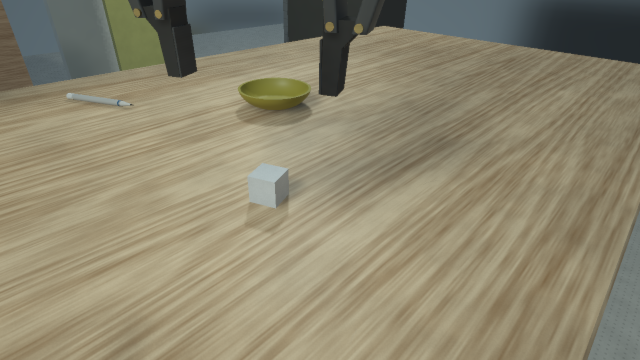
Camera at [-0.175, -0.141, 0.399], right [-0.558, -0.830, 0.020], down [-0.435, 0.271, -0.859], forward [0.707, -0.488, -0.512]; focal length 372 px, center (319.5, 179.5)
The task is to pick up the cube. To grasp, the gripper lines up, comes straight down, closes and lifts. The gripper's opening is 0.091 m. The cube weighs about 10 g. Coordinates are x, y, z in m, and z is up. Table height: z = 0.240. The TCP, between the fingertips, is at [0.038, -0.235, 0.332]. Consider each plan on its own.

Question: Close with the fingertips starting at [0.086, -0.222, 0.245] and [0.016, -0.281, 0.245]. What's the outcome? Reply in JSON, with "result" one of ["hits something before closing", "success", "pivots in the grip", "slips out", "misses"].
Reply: {"result": "success"}

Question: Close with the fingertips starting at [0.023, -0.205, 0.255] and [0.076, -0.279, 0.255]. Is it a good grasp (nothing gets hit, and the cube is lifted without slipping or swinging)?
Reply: Yes

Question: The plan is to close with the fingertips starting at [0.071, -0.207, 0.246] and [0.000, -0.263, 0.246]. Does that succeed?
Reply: Yes.

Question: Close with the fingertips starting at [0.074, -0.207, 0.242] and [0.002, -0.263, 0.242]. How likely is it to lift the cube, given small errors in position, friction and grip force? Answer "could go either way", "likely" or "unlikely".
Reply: likely

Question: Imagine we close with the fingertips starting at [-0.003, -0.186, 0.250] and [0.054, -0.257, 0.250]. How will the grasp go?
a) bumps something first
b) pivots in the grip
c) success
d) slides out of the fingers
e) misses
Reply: c

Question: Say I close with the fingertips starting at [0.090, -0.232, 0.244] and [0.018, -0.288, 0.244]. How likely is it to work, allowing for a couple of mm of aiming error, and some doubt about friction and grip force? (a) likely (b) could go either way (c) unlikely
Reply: b

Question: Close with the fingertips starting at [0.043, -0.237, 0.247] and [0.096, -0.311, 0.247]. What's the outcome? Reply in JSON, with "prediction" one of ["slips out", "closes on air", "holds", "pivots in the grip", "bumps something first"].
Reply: {"prediction": "bumps something first"}

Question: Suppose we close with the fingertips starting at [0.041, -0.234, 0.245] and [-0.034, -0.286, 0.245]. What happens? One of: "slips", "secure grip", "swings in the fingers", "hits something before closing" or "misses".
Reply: hits something before closing

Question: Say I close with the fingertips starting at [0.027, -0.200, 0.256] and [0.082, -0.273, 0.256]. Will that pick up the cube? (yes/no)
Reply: yes
